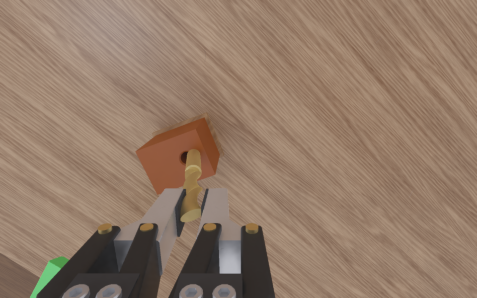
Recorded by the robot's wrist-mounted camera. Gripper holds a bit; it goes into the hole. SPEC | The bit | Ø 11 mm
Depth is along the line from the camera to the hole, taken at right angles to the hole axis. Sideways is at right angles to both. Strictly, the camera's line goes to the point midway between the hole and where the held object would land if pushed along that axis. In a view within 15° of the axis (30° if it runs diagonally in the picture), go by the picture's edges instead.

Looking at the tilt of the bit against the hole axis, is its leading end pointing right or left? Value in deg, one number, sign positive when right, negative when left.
-6
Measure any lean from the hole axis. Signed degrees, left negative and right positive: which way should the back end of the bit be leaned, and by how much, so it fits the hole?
-6°
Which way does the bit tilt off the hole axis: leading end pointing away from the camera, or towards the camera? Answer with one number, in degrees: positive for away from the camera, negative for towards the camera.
+8
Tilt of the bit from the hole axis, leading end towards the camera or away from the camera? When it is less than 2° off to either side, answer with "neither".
away
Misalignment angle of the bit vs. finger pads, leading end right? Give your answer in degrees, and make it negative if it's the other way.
-9
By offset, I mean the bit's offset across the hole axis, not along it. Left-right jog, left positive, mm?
4 mm
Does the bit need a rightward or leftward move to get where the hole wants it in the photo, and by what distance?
Leftward, 4 mm
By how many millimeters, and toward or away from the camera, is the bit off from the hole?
6 mm toward the camera.
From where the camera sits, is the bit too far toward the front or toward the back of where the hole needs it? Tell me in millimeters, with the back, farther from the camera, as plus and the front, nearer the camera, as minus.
-6 mm
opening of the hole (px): (187, 158)
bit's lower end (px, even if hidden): (193, 154)
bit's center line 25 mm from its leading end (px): (193, 163)
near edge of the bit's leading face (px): (196, 150)
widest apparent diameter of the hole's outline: 14 px
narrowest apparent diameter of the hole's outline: 12 px
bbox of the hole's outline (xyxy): [180, 152, 193, 164]
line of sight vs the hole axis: 22°
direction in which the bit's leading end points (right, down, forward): [-0.16, -0.22, 0.96]
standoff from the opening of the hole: 1 mm
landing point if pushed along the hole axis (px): (193, 154)
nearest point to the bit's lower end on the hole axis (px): (186, 158)
